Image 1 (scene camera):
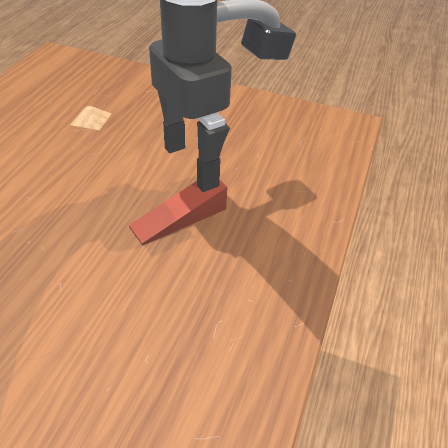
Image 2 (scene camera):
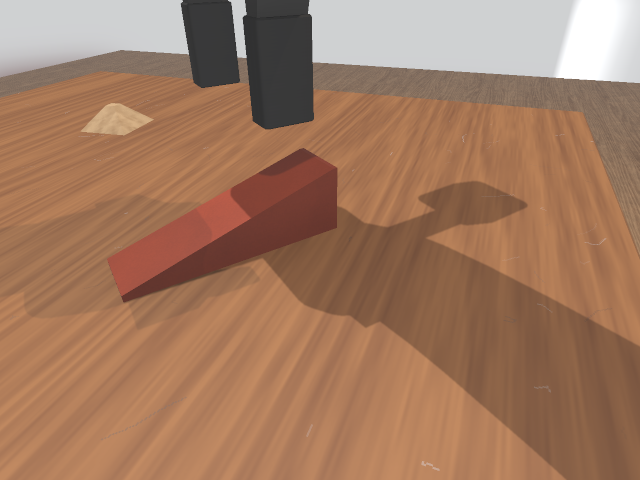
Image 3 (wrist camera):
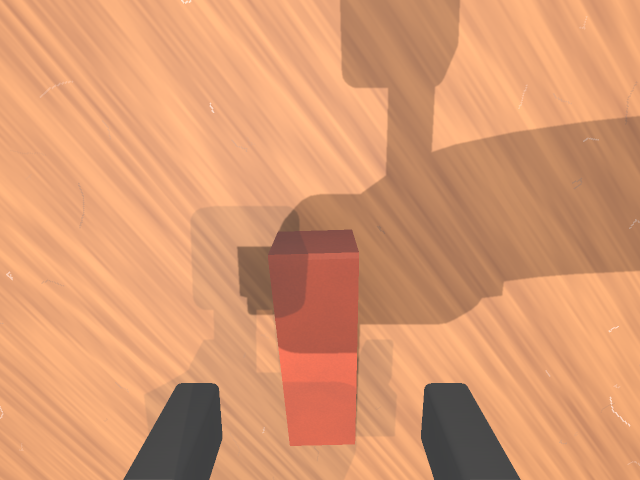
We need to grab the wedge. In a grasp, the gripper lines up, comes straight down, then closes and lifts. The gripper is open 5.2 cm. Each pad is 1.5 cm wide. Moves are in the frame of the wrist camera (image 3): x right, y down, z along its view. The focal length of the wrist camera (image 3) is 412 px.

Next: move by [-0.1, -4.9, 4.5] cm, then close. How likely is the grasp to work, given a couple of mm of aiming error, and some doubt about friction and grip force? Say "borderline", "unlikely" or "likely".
likely

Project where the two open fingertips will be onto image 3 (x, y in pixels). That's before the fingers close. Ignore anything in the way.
[247, 227] and [388, 227]
